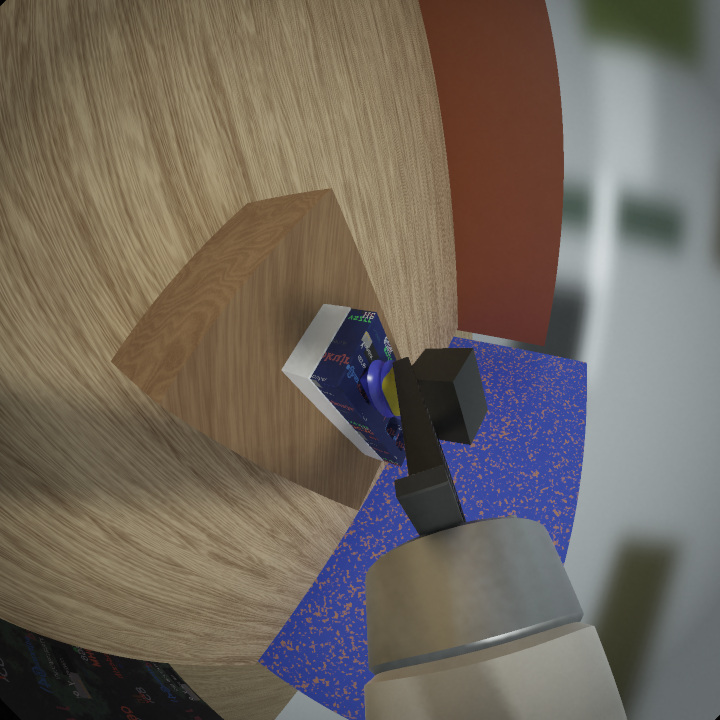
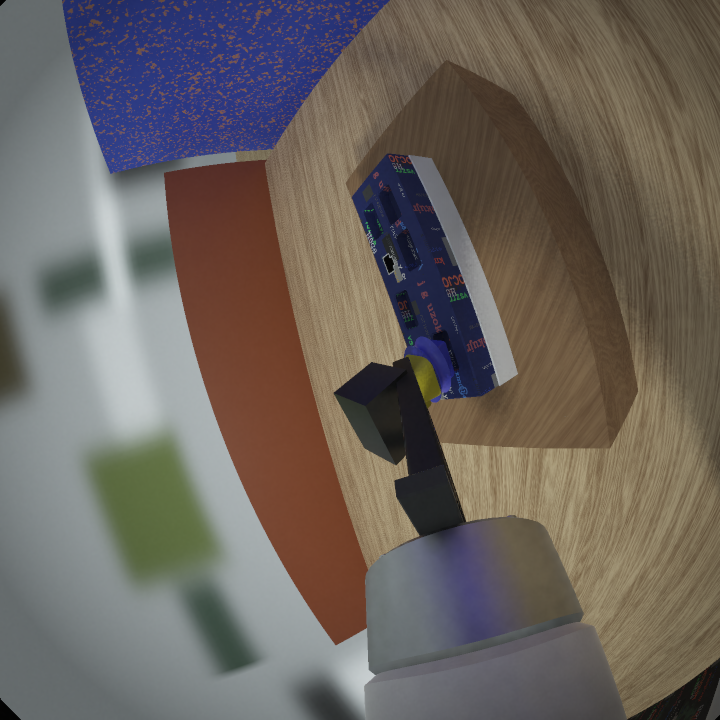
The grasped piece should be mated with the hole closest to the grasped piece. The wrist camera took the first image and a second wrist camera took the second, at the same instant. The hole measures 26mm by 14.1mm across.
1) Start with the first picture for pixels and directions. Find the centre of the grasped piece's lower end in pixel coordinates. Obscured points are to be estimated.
(372, 388)

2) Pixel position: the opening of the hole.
(368, 386)

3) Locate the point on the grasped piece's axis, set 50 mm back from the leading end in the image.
(442, 395)

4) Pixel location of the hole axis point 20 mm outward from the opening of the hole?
(396, 394)

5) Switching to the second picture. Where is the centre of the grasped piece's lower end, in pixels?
(442, 356)

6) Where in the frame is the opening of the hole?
(444, 352)

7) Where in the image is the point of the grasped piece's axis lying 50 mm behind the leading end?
(388, 408)

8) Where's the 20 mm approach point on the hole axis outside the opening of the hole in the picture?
(421, 362)

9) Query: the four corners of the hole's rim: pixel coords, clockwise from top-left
(430, 335), (445, 330), (458, 370), (443, 373)

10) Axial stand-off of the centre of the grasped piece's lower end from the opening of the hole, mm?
4.2 mm

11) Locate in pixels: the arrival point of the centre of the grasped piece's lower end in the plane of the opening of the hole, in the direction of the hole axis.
(446, 354)

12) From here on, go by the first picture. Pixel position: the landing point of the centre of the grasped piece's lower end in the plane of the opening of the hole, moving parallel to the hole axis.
(366, 386)

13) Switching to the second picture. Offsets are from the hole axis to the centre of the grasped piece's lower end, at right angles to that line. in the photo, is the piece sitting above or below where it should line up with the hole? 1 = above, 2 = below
2

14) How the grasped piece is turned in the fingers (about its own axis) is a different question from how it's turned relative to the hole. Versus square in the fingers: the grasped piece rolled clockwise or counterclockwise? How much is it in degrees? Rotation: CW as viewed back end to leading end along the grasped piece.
0.0°

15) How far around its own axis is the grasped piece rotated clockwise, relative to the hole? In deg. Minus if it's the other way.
19.2

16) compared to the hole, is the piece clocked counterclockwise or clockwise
clockwise
